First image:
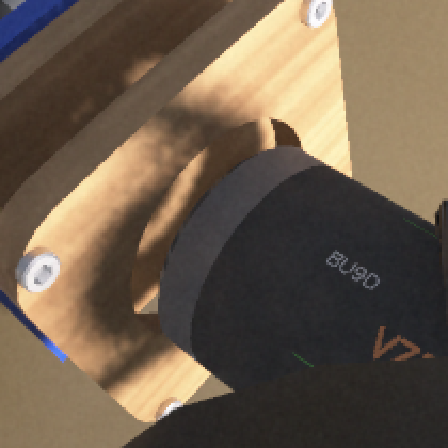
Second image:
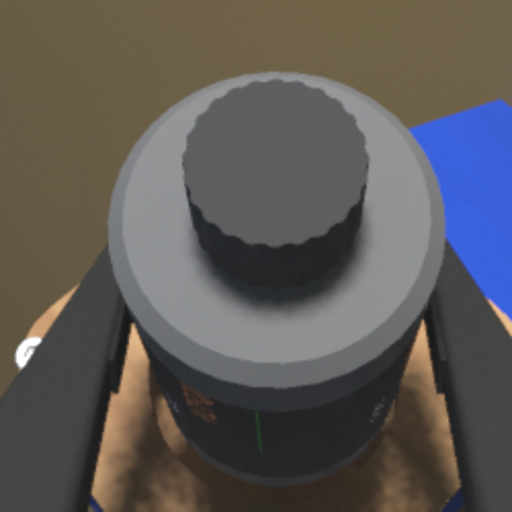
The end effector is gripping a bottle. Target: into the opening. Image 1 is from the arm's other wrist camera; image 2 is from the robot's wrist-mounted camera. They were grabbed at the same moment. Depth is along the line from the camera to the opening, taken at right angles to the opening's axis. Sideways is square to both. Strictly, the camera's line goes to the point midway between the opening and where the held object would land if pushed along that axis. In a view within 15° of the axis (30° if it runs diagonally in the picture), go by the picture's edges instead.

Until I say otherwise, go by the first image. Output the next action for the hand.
It's lined up and straight, so push it straight in.
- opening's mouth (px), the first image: (225, 231)
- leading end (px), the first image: (235, 244)
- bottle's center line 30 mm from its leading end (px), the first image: (378, 338)
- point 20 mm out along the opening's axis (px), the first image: (315, 292)
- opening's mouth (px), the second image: (274, 364)
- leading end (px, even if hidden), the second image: (280, 359)
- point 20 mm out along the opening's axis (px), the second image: (273, 326)
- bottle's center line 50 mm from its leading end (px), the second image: (277, 242)
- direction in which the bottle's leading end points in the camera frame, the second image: [0.00, 0.59, 0.81]
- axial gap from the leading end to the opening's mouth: 2.7 mm
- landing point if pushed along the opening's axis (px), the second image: (280, 363)
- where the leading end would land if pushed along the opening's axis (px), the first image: (223, 236)
